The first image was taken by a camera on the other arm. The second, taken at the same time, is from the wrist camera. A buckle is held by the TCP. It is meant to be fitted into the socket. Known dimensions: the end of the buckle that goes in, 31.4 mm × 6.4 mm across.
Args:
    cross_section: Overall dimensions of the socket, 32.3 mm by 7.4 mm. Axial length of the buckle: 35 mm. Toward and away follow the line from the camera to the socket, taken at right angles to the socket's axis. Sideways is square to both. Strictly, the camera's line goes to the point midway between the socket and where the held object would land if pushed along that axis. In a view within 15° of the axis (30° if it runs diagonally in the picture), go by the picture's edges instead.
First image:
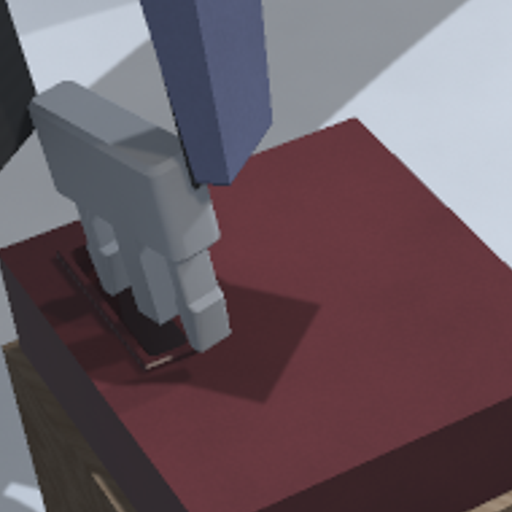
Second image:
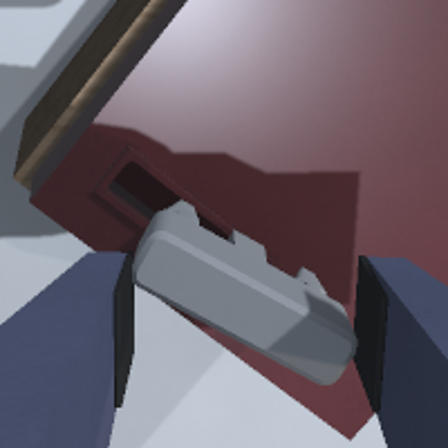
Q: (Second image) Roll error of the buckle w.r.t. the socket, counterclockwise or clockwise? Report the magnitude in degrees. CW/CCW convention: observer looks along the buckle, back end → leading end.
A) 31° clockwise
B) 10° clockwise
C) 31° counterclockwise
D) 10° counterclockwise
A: D

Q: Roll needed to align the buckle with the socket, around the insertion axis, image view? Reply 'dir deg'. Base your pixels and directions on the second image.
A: cw 10

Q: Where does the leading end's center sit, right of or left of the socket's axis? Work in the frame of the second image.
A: Right

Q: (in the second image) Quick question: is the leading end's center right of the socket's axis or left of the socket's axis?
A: Right

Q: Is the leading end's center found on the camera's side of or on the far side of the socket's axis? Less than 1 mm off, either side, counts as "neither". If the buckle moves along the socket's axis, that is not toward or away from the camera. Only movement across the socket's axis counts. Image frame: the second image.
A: Far side

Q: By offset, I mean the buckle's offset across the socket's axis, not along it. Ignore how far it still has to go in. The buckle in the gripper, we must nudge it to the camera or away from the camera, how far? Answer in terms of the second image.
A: To the camera, 7.7 mm.

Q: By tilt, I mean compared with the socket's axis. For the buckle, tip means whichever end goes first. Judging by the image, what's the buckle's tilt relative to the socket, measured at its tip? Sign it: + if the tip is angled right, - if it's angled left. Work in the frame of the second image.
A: 7°

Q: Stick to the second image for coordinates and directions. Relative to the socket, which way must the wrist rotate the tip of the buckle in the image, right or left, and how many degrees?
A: Left, 7 degrees

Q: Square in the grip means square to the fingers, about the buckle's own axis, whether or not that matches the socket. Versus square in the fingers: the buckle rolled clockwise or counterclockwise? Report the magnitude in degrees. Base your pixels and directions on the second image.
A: Clockwise, 29°

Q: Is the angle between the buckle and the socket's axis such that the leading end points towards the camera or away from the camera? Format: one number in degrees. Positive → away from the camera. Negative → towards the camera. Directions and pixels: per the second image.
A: +6
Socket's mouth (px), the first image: [127, 295]
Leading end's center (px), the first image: [165, 310]
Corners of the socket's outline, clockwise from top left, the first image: [66, 251], [105, 237], [190, 342], [150, 358]
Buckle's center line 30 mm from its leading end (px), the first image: [117, 150]
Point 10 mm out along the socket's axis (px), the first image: [118, 248]
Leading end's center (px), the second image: [239, 252]
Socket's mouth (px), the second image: [188, 230]
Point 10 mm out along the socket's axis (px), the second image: [195, 245]
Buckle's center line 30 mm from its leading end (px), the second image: [244, 302]
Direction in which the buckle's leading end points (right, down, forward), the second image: [0.01, -0.31, 0.95]
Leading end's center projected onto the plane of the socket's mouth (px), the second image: [237, 249]
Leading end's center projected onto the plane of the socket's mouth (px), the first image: [167, 321]

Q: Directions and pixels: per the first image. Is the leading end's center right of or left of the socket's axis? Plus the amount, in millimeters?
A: Right, 5.9 mm
